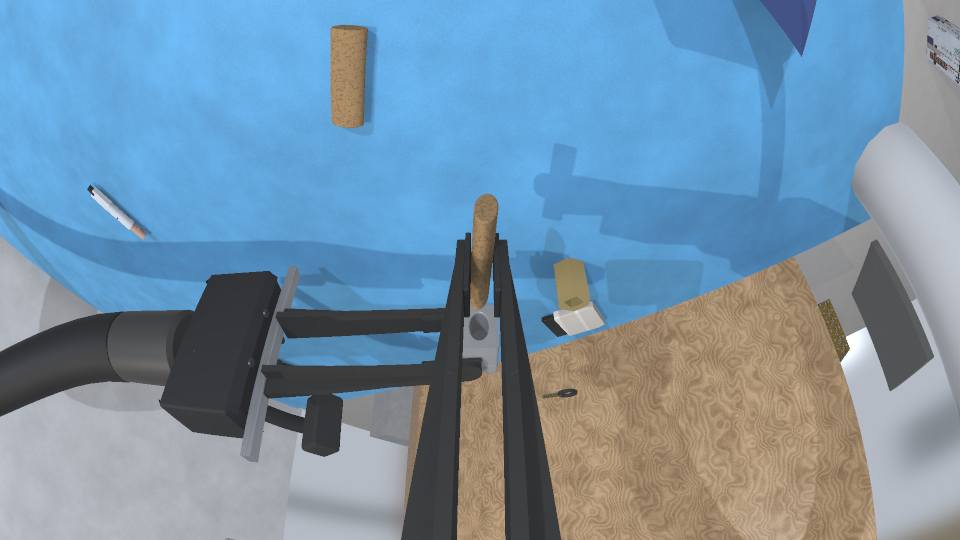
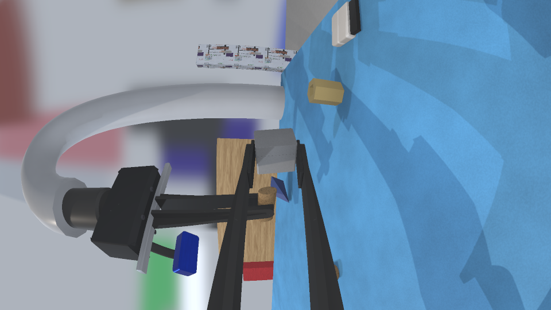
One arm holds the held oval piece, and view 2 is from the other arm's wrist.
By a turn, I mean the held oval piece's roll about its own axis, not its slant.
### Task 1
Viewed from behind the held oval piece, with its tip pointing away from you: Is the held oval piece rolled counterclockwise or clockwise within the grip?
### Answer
clockwise
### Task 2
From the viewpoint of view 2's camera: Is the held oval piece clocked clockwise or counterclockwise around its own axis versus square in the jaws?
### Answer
counterclockwise
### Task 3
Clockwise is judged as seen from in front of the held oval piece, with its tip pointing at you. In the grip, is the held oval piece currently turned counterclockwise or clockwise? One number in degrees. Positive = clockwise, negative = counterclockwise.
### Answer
-7
